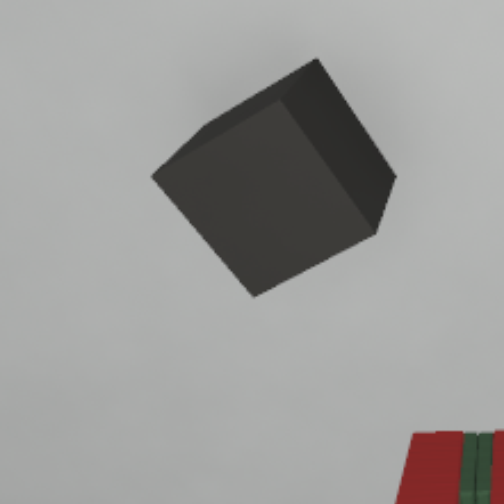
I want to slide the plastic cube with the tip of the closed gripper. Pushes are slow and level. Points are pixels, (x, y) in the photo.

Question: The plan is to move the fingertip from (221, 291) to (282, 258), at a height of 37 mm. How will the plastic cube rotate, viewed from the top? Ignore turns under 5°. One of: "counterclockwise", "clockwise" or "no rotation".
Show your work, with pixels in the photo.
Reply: In the photo, it goes mostly right.
The center of mass is at (285, 176). Projected to the push's height, it's at (278, 187).
The push's line passes below the center of mass.
Pushing right, below the center of mass, turns it counterclockwise.
Answer: counterclockwise
